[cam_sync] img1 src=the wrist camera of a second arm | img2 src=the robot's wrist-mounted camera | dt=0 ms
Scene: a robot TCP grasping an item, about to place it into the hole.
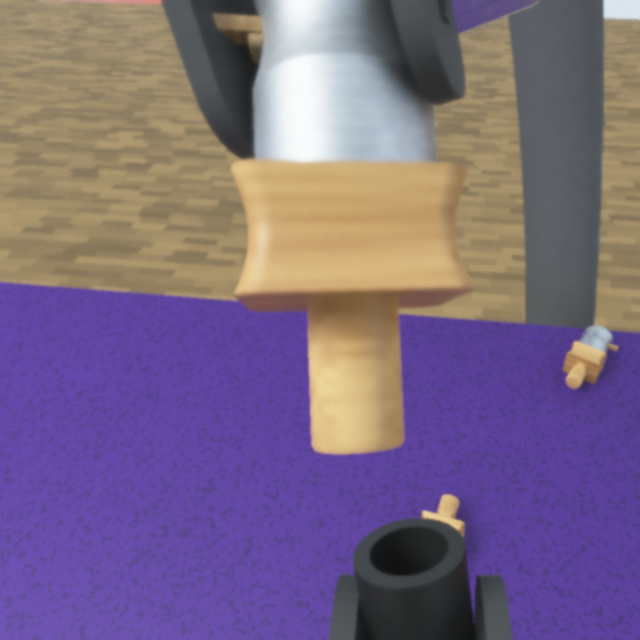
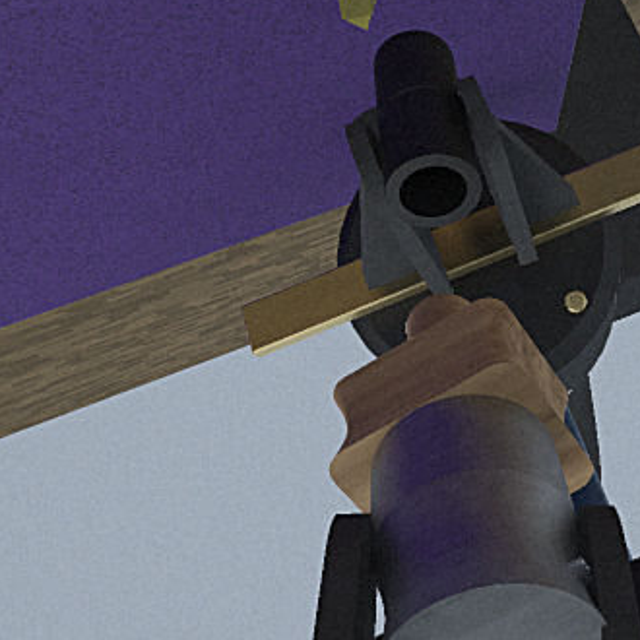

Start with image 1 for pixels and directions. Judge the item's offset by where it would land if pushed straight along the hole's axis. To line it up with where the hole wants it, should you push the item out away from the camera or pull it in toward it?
Push out

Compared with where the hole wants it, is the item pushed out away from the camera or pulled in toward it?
Pulled in

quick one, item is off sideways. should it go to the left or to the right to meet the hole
to the right

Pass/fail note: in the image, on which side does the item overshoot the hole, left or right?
Left

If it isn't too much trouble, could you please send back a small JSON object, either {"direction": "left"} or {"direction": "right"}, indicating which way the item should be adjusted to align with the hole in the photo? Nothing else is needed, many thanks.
{"direction": "right"}

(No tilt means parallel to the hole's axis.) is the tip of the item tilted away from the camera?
no

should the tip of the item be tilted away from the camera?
yes

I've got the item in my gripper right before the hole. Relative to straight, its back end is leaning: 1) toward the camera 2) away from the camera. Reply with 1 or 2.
2

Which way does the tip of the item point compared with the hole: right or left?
Left

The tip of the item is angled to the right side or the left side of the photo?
It is angled to the left side.
